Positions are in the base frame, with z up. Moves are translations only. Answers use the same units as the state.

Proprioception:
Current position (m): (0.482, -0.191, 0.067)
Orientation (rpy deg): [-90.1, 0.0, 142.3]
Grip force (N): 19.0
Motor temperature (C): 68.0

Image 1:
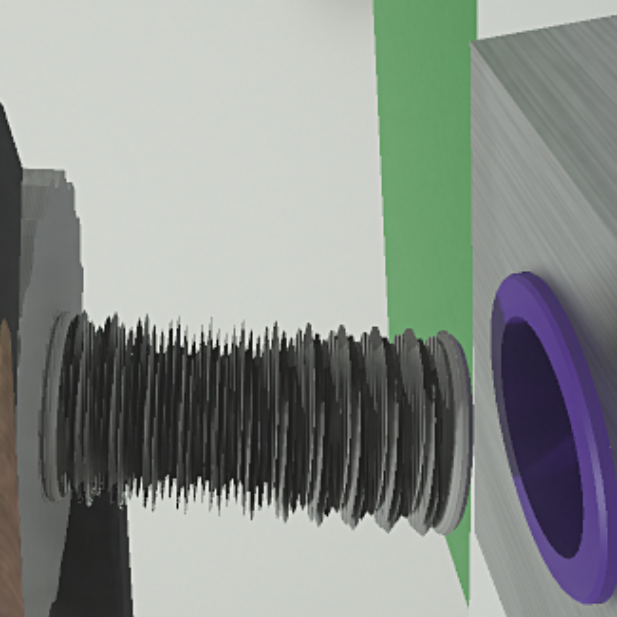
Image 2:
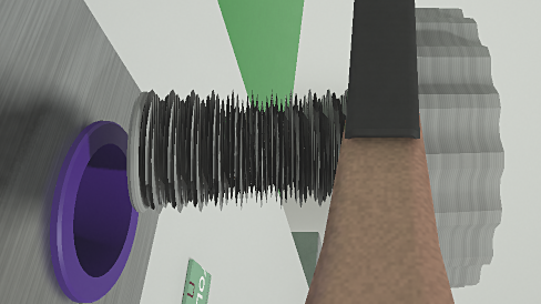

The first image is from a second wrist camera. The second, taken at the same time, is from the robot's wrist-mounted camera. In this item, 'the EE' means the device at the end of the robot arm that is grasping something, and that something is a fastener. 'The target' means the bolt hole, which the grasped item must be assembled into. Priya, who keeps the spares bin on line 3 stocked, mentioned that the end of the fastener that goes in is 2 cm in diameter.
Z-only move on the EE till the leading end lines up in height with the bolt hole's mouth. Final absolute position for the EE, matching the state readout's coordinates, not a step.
(0.482, -0.191, 0.061)
